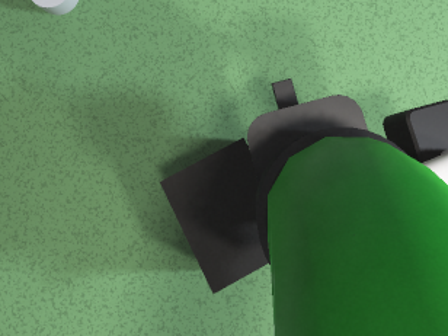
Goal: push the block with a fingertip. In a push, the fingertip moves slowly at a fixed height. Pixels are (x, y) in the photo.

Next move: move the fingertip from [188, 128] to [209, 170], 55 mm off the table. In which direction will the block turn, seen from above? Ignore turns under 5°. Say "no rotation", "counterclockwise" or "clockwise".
no rotation

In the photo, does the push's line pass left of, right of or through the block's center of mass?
Through it

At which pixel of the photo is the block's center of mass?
[230, 208]

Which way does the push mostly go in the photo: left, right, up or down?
down
